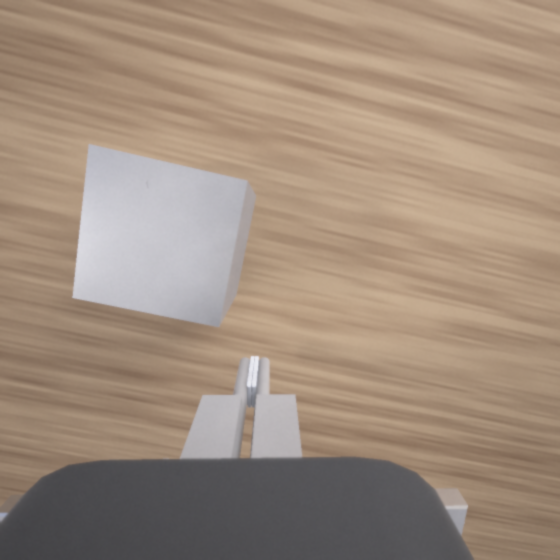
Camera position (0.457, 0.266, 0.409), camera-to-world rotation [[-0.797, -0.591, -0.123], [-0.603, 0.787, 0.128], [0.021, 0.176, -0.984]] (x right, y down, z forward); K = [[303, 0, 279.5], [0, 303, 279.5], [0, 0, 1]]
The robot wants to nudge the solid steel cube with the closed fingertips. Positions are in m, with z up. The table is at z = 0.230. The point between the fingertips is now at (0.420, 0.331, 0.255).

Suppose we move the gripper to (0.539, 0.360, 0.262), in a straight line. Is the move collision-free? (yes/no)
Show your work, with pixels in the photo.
Path of the gripper's tip: (254, 365) to (20, 280)
Height above the table: 0.025 m to 0.032 m
Nothing is in the way.
Answer: yes

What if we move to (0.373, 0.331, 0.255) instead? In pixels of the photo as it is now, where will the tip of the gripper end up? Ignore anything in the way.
(322, 412)
